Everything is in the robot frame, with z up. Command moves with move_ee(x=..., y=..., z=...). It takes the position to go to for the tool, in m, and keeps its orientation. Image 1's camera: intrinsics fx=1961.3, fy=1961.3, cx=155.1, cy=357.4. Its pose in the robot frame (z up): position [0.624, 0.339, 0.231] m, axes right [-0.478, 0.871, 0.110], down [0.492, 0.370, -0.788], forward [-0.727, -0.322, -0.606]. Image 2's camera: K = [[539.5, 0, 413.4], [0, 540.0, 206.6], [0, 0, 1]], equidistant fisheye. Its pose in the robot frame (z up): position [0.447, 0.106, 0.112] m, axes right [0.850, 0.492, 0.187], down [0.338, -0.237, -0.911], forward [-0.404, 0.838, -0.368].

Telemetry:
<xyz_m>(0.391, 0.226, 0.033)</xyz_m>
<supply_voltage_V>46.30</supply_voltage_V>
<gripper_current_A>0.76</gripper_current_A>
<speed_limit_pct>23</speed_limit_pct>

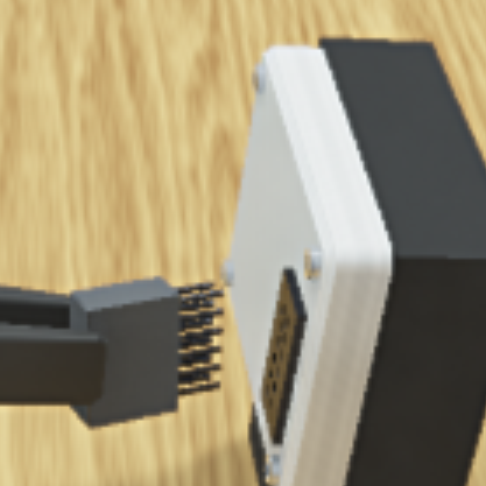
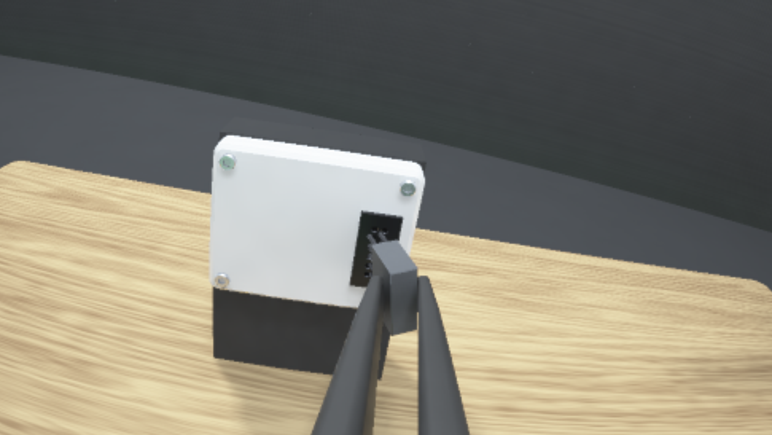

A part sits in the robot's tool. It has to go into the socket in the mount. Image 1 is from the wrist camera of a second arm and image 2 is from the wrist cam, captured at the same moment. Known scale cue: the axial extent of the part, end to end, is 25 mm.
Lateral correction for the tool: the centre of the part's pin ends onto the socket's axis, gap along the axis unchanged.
move_ee(x=0.392, y=0.226, z=0.029)

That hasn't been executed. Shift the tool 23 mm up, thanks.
move_ee(x=0.391, y=0.226, z=0.056)

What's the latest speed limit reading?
23%
